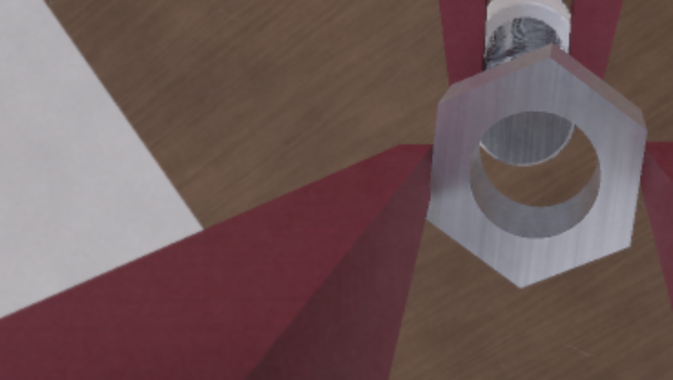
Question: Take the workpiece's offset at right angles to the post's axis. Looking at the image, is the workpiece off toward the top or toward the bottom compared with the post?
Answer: It's off toward the bottom of the image.

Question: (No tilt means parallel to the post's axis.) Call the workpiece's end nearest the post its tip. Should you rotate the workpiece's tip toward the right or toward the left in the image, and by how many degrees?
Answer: Toward the left, 3°

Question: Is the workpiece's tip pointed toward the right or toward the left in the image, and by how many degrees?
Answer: Toward the right, 3°

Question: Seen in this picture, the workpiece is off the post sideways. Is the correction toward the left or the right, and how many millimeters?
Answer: Toward the left, 2.9 mm
